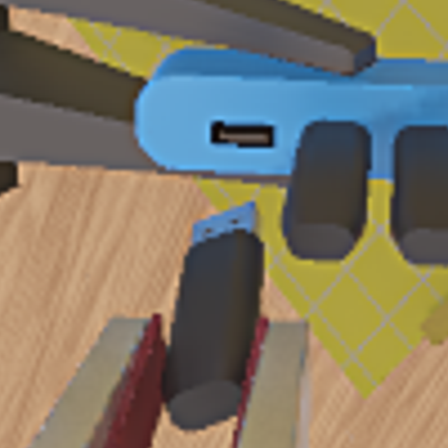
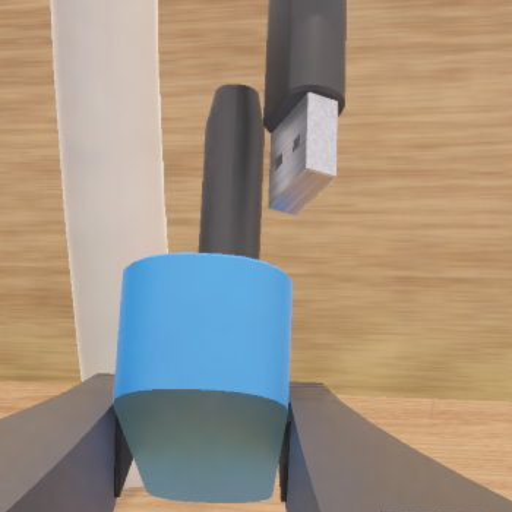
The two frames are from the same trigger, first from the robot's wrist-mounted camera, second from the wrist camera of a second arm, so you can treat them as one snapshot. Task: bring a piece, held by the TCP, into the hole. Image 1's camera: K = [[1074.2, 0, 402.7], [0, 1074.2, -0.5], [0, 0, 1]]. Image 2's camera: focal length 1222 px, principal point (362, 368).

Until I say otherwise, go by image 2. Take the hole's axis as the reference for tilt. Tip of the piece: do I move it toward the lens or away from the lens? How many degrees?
Away from the lens, 6°
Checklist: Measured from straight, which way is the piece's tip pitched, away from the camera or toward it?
The tip is pitched 6° toward the camera.
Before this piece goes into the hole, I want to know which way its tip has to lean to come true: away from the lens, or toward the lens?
Away from the lens
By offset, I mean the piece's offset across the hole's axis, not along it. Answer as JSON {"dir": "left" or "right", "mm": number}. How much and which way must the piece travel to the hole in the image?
{"dir": "left", "mm": 10}
